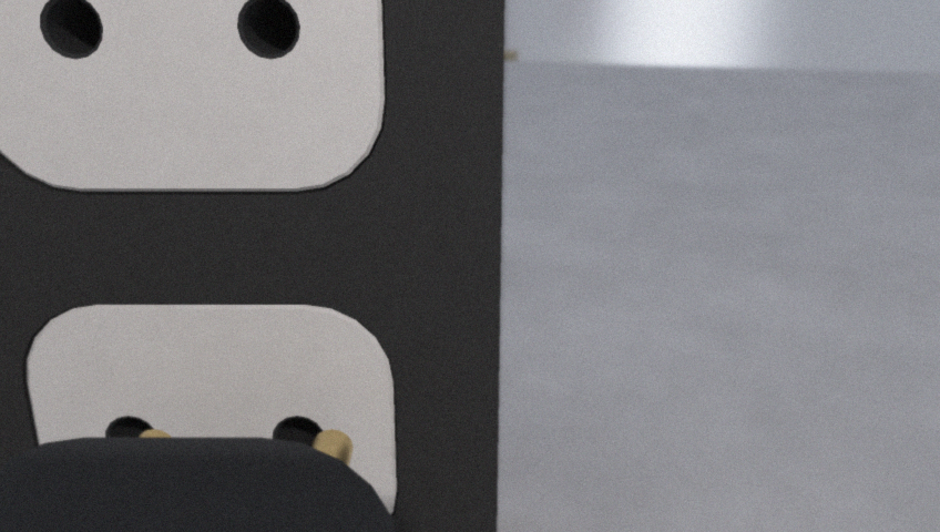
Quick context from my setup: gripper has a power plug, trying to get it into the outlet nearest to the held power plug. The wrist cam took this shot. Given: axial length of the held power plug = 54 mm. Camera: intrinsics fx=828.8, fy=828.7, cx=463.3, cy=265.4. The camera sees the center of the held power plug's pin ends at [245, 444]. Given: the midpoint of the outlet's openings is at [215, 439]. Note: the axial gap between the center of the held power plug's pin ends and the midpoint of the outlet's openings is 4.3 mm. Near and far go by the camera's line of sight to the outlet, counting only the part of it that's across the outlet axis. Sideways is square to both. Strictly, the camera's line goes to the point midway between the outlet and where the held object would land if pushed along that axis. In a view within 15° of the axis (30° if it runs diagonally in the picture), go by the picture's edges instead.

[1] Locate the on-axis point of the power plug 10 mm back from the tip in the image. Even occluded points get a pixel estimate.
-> [220, 498]

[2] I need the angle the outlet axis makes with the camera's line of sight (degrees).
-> 34 deg

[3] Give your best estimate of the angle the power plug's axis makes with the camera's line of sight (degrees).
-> 34 deg

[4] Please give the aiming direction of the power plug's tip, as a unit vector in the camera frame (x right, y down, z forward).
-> [0.00, -0.32, 0.95]

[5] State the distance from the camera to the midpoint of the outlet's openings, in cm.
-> 10.0 cm

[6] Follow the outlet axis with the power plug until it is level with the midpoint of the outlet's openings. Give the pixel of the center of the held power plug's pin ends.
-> [255, 424]

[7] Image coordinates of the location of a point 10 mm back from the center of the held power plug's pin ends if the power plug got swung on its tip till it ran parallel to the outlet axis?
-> [220, 499]

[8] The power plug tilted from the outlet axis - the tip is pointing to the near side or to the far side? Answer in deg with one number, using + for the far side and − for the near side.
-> 0

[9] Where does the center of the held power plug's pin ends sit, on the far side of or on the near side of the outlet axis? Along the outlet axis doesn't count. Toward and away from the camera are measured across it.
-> near side

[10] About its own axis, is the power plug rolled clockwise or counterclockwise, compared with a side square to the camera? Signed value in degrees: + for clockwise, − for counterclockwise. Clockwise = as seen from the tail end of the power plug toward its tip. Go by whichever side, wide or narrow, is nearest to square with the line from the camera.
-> -27
